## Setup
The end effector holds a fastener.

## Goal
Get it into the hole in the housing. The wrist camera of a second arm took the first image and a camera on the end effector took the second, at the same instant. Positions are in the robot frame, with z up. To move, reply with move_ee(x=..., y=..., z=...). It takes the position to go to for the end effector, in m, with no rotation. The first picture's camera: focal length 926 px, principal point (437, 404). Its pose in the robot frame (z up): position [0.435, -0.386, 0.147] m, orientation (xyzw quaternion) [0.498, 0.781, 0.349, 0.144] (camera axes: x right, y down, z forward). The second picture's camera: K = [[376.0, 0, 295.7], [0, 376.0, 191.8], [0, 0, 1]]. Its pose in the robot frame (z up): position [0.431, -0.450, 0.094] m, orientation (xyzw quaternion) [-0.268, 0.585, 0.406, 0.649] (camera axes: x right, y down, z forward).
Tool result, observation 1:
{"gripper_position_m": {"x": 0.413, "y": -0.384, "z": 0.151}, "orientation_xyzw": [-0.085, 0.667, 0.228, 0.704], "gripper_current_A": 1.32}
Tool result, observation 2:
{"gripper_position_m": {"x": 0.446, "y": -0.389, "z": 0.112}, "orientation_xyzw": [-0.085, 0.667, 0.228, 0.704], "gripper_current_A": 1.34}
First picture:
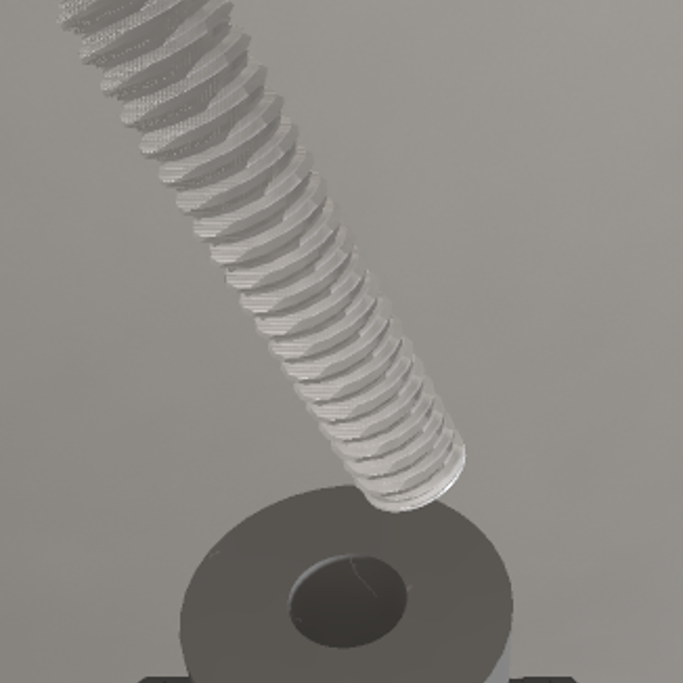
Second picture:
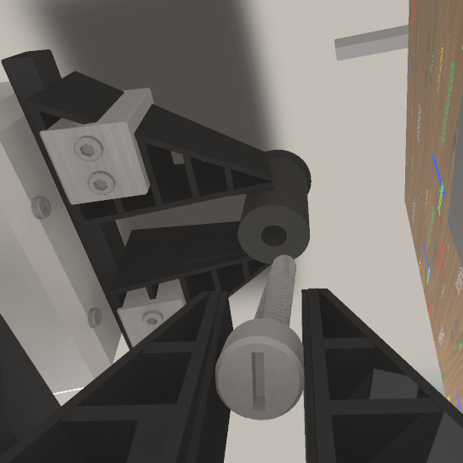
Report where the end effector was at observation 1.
{"x": 0.413, "y": -0.384, "z": 0.151}
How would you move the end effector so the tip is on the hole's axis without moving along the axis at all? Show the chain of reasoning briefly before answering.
Now at {"x": 0.446, "y": -0.389, "z": 0.112}
Move by {"x": 0.002, "y": -0.004, "z": 0.002}
x: 0.446 + 0.002 = 0.448
y: -0.389 - 0.004 = -0.393
z: 0.112 + 0.002 = 0.114
Answer: move_ee(x=0.448, y=-0.393, z=0.114)
